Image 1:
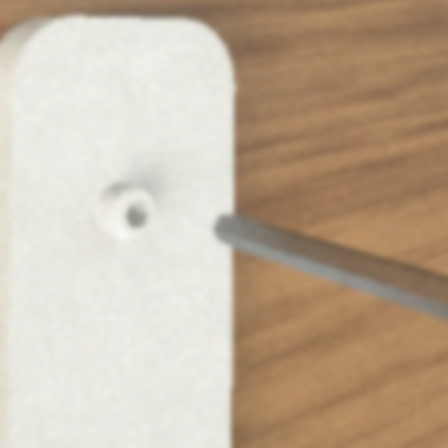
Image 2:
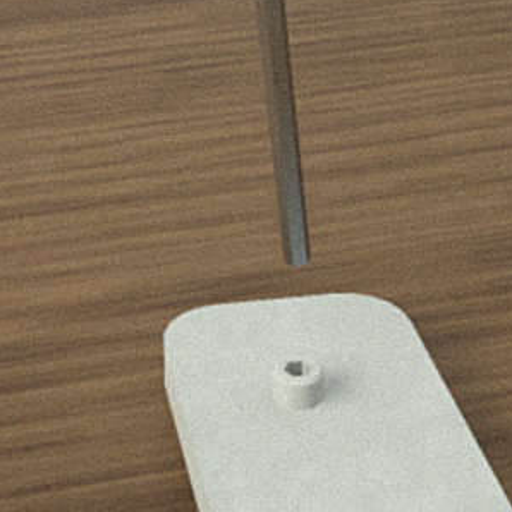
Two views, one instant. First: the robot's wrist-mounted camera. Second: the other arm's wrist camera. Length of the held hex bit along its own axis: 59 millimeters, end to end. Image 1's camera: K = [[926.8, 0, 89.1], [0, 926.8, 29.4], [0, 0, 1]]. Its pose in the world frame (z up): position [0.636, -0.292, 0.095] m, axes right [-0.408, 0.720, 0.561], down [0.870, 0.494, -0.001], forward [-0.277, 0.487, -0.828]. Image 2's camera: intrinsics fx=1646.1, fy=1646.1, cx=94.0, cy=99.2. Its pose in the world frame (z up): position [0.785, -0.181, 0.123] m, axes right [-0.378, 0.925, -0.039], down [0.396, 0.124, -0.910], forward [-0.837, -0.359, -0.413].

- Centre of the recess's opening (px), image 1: (137, 214)
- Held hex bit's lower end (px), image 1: (224, 227)
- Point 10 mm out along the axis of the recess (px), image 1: (195, 230)
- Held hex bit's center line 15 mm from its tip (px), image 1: (327, 259)
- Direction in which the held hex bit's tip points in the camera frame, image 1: [-0.47, 0.00, 0.88]
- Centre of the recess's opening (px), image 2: (298, 368)
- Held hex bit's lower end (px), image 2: (297, 260)
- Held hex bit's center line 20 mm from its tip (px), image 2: (281, 109)
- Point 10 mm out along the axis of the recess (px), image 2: (299, 297)
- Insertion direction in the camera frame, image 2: [0.04, 0.91, 0.41]
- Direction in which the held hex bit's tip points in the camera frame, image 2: [0.14, 0.89, 0.42]
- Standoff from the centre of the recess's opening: 14 mm
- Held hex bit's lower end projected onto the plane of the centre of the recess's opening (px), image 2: (296, 363)
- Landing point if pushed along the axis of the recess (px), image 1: (137, 205)

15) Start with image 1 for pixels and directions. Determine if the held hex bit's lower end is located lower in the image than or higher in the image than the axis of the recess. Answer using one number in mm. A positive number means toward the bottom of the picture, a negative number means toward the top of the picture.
-1

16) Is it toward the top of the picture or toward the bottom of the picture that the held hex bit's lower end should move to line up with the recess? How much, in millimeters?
Down, 1 mm

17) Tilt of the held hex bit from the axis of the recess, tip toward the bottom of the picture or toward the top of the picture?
Up

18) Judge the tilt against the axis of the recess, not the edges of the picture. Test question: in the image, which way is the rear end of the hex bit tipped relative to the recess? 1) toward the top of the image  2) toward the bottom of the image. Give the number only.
2

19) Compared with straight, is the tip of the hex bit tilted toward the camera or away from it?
The tip is tilted 5.8° away from the camera.

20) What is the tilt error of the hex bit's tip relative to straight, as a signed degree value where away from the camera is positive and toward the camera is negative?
+5.8°
